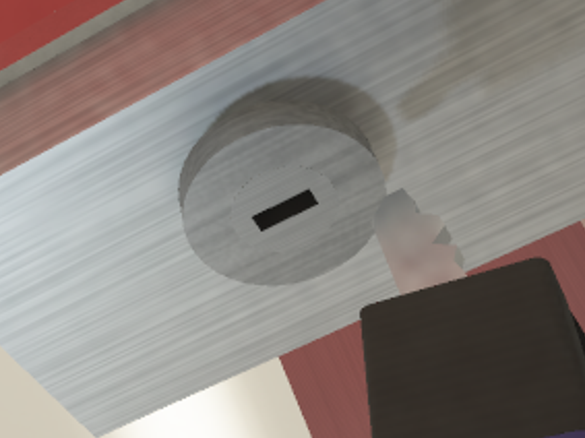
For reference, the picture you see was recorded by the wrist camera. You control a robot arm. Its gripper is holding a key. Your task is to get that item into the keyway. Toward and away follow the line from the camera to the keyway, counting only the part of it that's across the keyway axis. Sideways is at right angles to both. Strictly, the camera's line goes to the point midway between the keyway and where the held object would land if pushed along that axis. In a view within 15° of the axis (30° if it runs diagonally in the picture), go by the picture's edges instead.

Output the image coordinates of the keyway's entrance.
(284, 210)
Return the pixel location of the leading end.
(397, 198)
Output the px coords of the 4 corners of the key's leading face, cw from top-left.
(384, 196), (402, 187), (409, 201), (392, 209)
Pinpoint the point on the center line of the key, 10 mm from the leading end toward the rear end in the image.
(423, 255)
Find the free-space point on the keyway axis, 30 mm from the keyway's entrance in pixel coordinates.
(342, 402)
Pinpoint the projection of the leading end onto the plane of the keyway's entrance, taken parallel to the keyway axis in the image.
(386, 176)
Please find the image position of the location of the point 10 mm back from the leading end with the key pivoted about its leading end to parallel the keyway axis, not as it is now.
(423, 255)
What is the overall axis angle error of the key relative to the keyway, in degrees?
0 degrees
